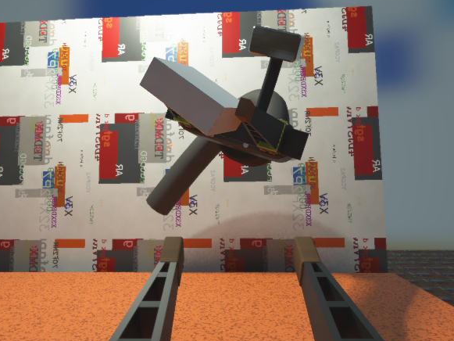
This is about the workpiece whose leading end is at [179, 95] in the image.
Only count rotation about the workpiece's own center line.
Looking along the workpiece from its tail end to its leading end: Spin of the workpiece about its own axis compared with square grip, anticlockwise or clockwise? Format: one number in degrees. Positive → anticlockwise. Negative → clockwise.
+19
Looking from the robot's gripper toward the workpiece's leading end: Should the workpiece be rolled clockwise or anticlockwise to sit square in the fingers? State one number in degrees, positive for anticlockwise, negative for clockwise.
-19
